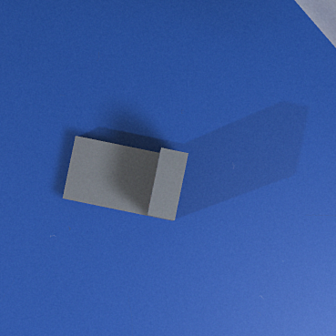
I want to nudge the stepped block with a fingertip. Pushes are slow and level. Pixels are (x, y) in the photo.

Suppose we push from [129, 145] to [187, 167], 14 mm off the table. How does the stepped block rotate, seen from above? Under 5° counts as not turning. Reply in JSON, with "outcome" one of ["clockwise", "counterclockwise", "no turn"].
{"outcome": "clockwise"}
